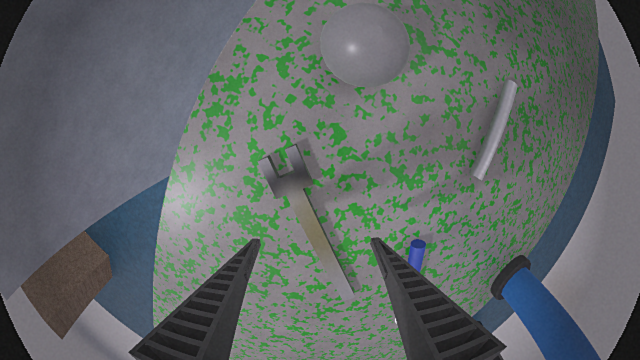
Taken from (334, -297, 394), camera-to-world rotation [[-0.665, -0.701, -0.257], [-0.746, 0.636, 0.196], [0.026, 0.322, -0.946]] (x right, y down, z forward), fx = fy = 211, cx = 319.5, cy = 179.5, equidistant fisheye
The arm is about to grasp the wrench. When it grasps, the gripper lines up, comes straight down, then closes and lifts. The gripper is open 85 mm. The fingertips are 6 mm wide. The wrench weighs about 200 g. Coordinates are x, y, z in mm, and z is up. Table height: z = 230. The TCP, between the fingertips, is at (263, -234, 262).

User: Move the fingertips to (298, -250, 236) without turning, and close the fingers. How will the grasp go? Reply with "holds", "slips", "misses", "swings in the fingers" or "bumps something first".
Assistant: holds
